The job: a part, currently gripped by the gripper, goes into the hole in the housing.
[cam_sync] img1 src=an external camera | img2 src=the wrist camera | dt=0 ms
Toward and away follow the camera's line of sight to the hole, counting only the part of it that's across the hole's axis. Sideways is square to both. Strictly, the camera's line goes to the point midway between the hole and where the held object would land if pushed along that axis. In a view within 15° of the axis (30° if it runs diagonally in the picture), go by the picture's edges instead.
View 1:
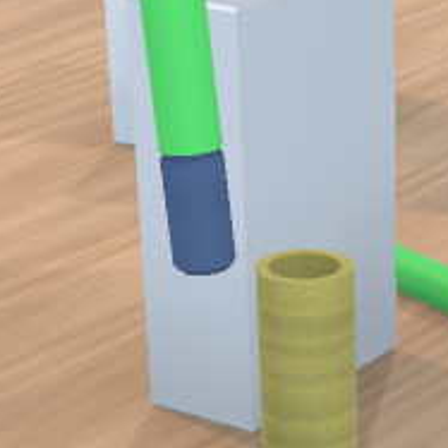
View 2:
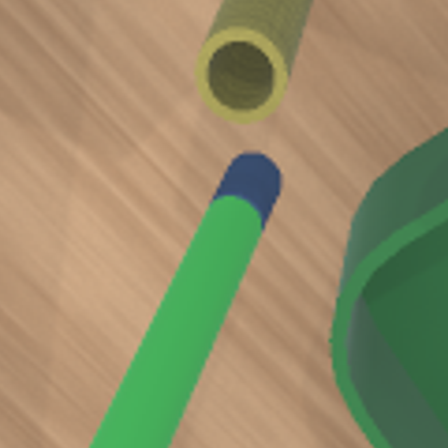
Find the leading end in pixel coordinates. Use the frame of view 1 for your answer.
(205, 268)

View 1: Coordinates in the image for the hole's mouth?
(305, 265)

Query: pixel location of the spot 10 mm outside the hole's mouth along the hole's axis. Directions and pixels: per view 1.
(303, 188)

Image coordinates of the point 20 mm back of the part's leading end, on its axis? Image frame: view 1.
(185, 106)

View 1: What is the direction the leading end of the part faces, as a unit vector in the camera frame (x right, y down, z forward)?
[0.08, 0.91, 0.40]

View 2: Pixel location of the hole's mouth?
(240, 76)

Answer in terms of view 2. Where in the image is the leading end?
(255, 176)

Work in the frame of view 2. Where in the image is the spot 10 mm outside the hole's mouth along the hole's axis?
(231, 101)

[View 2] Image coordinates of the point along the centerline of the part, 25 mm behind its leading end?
(217, 259)

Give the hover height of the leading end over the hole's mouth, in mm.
1.4

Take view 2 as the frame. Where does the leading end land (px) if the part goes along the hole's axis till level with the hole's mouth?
(257, 172)

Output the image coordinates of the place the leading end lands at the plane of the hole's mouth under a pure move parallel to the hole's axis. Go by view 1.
(206, 280)

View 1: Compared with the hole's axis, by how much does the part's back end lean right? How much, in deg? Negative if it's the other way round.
-4

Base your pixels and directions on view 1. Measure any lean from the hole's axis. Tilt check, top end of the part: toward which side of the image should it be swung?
Right

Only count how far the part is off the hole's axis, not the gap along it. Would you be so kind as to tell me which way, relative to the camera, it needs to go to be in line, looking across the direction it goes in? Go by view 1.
Away from the camera

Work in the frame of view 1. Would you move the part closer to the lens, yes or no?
No

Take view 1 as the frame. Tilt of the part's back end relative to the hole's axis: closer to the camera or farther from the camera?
farther
